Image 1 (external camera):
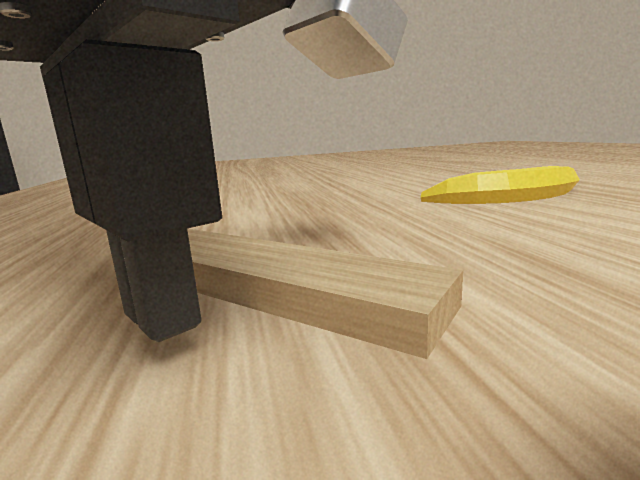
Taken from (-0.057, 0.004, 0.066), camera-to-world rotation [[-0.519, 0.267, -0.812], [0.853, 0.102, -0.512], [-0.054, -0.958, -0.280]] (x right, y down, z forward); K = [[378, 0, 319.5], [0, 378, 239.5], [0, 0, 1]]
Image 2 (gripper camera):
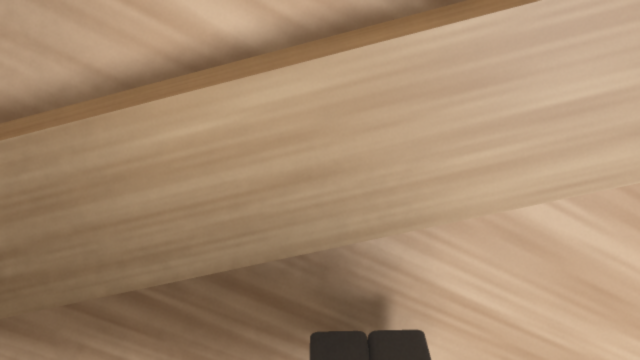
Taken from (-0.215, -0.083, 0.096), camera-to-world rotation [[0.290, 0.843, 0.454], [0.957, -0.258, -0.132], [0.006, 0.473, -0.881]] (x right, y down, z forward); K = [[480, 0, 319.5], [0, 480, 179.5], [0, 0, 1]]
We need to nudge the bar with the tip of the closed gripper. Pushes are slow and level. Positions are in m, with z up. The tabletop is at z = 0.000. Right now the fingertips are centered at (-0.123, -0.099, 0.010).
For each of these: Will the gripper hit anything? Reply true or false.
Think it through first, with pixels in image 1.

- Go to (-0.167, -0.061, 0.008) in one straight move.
Path of the gripper's tip: (162, 321) to (334, 294)
Height above the table: 0.010 m to 0.008 m
After 0.032 m, a finger hits the bar at (259, 285).
Answer: true
